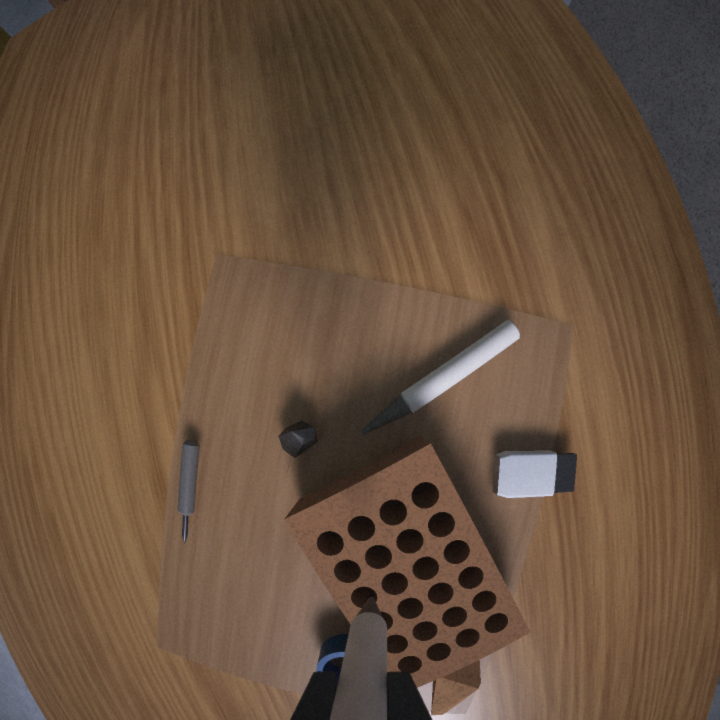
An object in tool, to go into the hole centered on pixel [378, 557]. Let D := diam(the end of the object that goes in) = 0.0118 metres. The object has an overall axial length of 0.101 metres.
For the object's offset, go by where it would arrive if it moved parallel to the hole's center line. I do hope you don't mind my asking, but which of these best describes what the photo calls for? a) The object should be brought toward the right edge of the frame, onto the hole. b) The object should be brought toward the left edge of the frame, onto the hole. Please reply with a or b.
a

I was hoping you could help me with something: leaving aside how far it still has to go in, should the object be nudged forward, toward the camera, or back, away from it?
forward

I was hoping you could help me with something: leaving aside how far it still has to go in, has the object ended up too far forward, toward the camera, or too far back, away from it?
back

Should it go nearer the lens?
Yes

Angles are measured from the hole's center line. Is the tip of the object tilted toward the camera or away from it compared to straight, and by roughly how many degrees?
Away from the camera, 8°

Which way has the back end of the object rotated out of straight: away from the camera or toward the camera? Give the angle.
Toward the camera, 8°
